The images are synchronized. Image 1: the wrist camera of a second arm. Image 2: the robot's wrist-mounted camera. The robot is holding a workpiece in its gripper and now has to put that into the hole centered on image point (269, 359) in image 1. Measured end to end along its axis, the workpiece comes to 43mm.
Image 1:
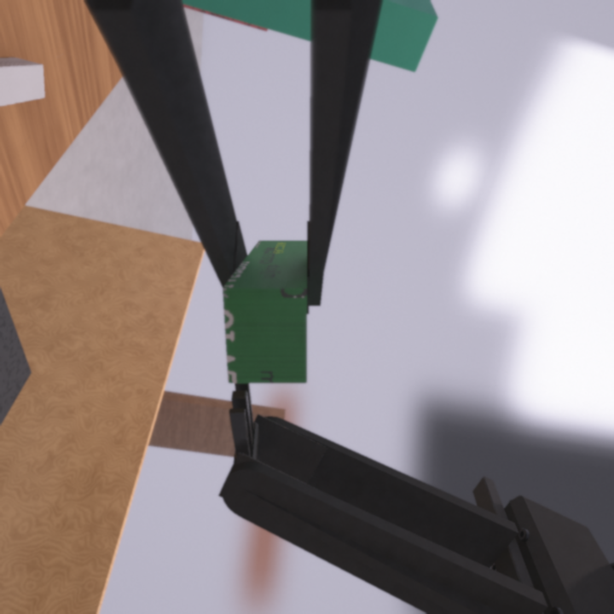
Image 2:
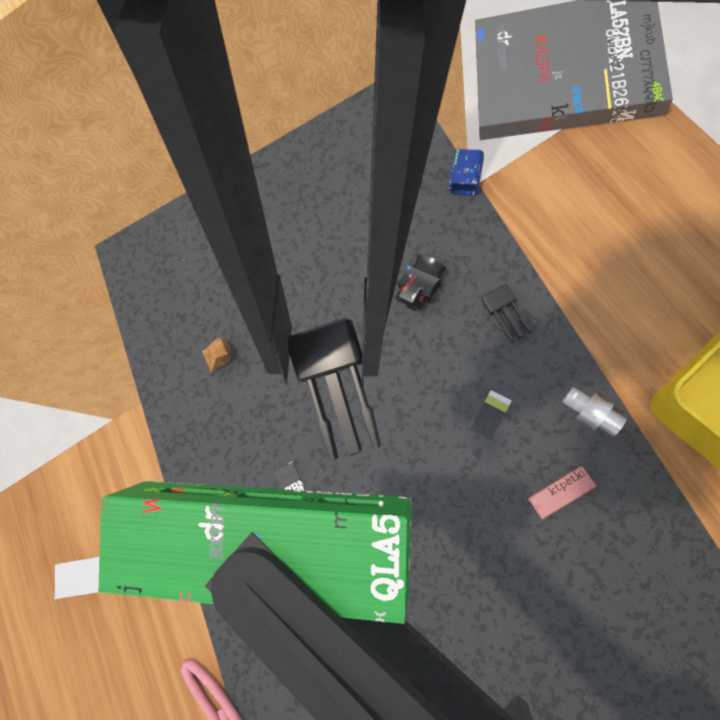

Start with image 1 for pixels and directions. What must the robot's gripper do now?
Tilt the workpiece's tail end 2° left and 18° toward the camera, pivoting on its leading end. Shift the workpiece 10.6 mm right and 2.1 mm toward the camera. Then guide it straight in.
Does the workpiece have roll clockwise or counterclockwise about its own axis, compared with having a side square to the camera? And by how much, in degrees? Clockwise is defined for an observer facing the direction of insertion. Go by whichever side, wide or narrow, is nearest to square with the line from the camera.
counterclockwise, 11°
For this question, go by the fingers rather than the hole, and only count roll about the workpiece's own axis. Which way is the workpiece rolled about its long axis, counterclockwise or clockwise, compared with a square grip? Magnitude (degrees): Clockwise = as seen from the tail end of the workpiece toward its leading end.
clockwise, 11°
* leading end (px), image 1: (239, 393)
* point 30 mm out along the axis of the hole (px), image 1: (272, 438)
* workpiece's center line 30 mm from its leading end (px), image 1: (246, 448)
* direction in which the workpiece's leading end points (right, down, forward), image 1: [0.00, -0.82, -0.58]
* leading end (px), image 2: (355, 453)
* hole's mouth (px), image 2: (351, 501)
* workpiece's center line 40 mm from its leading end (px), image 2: (320, 335)
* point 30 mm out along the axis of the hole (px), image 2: (353, 402)
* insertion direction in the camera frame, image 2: [-0.02, 1.00, -0.02]
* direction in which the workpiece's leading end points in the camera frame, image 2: [0.29, 0.95, -0.07]
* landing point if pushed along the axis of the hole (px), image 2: (354, 493)
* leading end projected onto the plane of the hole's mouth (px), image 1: (237, 358)
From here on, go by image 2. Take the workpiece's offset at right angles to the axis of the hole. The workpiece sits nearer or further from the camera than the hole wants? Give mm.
Further, 10.8 mm.
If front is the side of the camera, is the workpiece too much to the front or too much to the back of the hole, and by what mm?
Too much to the back, 10.8 mm.
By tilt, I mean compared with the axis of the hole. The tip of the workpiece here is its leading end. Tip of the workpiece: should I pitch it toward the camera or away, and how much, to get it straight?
Away, 3°
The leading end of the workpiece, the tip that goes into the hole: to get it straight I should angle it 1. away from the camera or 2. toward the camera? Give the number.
1
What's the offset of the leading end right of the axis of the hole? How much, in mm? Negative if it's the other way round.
1.1
